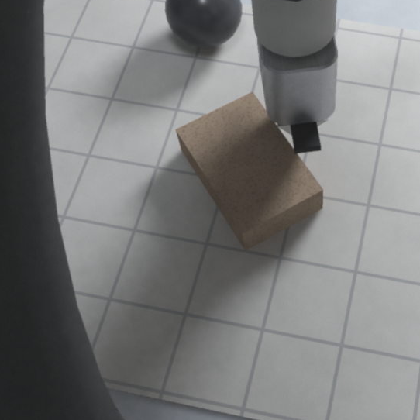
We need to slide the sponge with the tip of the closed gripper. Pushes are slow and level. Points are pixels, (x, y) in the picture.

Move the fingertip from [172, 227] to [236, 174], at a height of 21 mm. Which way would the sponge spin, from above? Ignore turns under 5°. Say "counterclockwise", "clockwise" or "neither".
neither

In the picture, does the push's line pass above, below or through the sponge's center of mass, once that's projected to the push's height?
Through it

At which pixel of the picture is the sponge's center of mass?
[249, 168]
